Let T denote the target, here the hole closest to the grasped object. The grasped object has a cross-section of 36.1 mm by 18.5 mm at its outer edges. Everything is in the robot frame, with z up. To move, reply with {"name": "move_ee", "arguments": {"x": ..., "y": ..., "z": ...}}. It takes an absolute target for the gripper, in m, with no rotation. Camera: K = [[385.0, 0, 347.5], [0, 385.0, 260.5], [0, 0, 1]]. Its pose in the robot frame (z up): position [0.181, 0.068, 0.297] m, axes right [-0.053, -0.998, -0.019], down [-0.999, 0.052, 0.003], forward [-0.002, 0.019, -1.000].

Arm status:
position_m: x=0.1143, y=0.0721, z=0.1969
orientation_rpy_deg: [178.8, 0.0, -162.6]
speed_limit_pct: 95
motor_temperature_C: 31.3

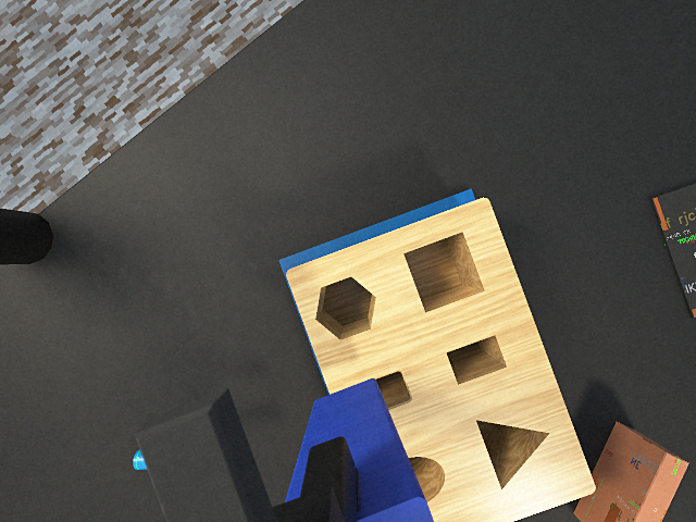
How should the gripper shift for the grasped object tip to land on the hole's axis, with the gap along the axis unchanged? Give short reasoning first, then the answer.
Now at x=0.1143, y=0.0721, z=0.1969
Move by x=-0.0047, y=-0.0165, z=0.0000
x: 0.1143 - 0.0047 = 0.1096
y: 0.0721 - 0.0165 = 0.0556
z: 0.1969 + 0.0000 = 0.1969
Answer: {"name": "move_ee", "arguments": {"x": 0.1096, "y": 0.0556, "z": 0.1969}}
